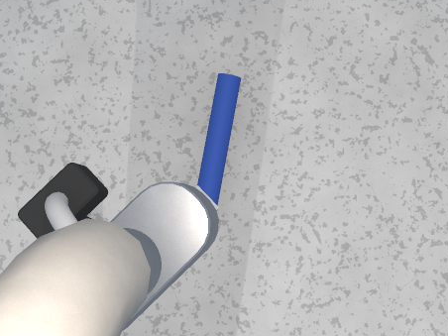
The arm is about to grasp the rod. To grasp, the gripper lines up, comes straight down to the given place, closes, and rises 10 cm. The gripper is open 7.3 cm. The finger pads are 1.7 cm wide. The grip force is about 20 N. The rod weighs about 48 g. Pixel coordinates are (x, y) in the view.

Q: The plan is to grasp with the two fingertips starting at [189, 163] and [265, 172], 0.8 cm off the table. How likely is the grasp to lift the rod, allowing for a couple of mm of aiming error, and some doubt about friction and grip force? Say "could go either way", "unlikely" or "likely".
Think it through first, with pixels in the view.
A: Way in: clear.
The fingers overlap it by 1.4 cm from their tips.
Width at the pads: 2.2 cm
Once gripped, the pads press on it head-on.
Weight: about 48 g
Center of mass: [216, 148], 1.7 cm horizontally from the middle of where it's gripped
The pads can hold that.
Answer: likely
